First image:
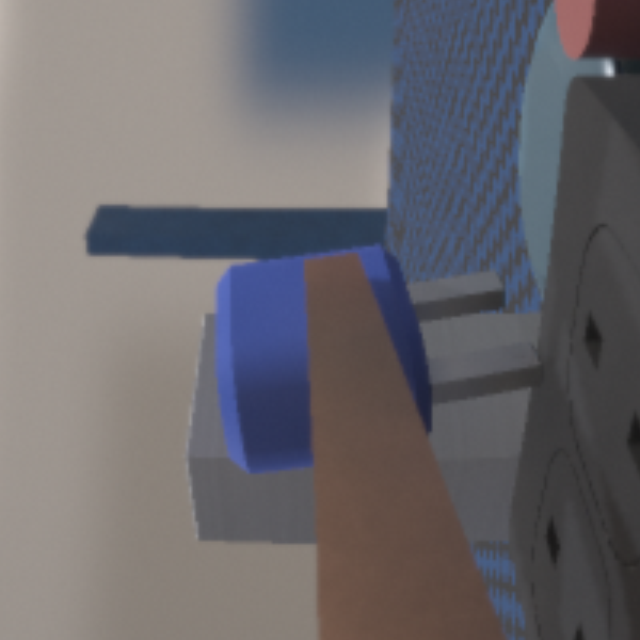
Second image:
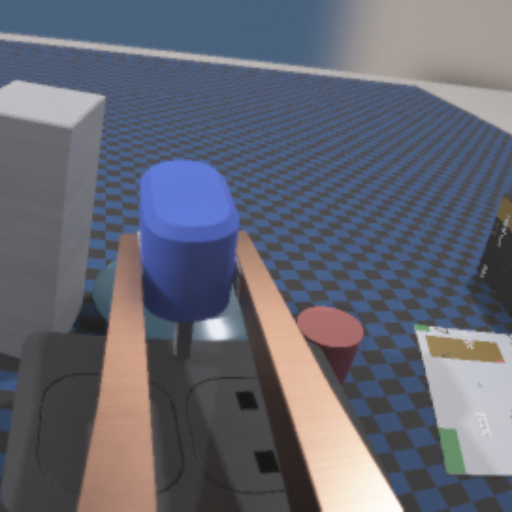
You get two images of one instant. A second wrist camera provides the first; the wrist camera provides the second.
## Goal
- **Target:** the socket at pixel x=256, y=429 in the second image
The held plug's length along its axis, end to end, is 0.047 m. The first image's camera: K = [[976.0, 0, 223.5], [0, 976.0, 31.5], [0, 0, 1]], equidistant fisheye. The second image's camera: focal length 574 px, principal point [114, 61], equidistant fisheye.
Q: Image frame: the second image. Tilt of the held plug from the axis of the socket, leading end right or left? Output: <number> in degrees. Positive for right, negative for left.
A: +5
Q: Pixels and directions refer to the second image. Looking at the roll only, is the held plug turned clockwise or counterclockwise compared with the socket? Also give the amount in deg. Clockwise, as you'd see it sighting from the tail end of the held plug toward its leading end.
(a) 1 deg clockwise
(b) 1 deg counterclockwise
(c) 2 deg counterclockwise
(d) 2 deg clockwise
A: d
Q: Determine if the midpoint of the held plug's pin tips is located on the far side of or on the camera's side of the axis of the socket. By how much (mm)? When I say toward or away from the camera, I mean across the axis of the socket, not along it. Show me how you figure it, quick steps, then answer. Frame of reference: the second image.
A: The second image: leading end at [177, 327], socket at [256, 429]
The first image: leading end at [519, 323], socket at [614, 389]
Let g be the gap along the axis, d the offset away from the second image's camera, and s the offset to the right in the second image
s ≈ -28.2 mm
In the second image it looks 21.9 mm out along the axis: 0.71 g + 0.7 d + 0.09 s = 21.9
In the first image it looks -11.5 mm across the axis (down is positive): -0.84 d - 0.55 s = -11.5
Solving: g = 2.7 mm, d = 32.2 mm
So: Far side, 32.2 mm
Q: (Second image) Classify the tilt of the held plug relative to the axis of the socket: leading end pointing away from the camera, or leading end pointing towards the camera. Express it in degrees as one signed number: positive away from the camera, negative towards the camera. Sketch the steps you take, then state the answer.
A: Leading end at [177, 327]
30 mm back along its center line: [184, 246]
If it were straight, that would be at [195, 241]
The difference has a component of 6.3 px towards the camera
At about 1.78 px/mm, that's 6.3 / 1.78 = 3.5 mm
Its tail end leans asin(3.5 / 30) = 7° that way, so its leading end points away from the camera
So: +7
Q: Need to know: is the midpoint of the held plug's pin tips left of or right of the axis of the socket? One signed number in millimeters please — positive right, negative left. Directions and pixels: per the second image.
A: -28.2
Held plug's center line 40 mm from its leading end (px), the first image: [271, 361]
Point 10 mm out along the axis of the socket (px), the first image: [533, 394]
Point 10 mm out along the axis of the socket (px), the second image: [266, 402]
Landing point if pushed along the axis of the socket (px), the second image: [176, 334]
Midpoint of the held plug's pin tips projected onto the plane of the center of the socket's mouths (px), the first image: [536, 323]
